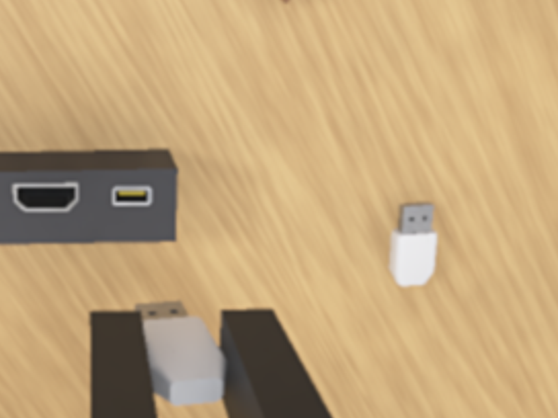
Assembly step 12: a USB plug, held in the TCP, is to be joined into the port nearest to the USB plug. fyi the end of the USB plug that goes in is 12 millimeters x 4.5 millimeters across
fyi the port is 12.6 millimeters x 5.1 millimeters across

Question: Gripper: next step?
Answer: Swing the USB plug's back end 7° left, pivoting on its tip. Move the USB plug 1.0 mm left and 3.1 mm closer to the camera. Then slide it straight in.
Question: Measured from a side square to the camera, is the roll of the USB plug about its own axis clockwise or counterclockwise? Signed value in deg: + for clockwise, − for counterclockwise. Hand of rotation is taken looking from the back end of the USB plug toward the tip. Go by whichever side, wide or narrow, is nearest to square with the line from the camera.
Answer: 23
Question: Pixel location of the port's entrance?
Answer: (131, 196)
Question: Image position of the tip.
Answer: (157, 309)
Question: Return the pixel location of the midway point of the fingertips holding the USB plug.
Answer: (179, 344)
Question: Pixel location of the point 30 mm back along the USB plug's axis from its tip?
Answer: (189, 376)
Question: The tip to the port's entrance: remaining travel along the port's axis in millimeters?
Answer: 82.7 mm
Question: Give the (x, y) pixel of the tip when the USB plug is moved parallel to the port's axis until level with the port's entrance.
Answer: (135, 203)
